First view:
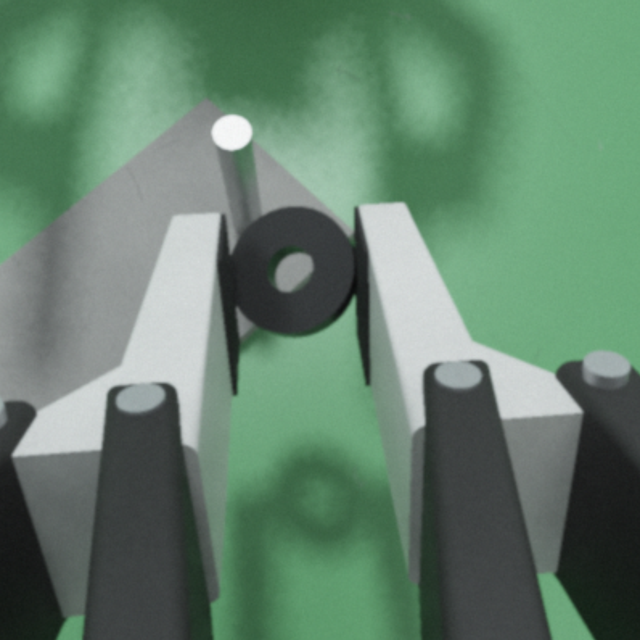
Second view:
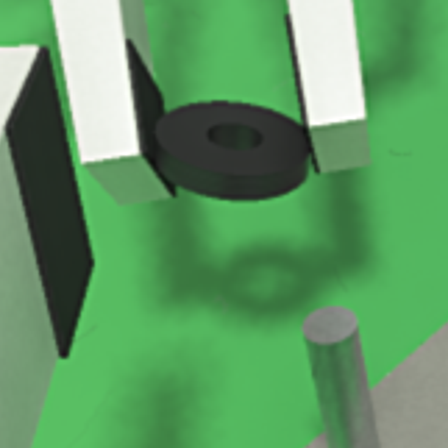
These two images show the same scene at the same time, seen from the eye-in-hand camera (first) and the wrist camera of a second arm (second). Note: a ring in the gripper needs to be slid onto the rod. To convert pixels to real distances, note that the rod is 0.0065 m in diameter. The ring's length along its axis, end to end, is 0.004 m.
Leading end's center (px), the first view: [297, 275]
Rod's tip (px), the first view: [231, 132]
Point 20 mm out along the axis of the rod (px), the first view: [218, 60]
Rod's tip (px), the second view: [329, 324]
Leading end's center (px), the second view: [232, 163]
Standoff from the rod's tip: 5 mm
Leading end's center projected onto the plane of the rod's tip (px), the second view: [239, 191]
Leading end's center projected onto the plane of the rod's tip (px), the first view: [298, 286]
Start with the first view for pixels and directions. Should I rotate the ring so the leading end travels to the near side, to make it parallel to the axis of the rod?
Yes
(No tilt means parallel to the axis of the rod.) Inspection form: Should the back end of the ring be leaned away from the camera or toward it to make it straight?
The back end should be leaned 4.4° away from the camera.
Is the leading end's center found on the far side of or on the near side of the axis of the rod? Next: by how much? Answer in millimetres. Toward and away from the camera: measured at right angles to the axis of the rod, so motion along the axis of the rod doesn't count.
30 mm to the near side
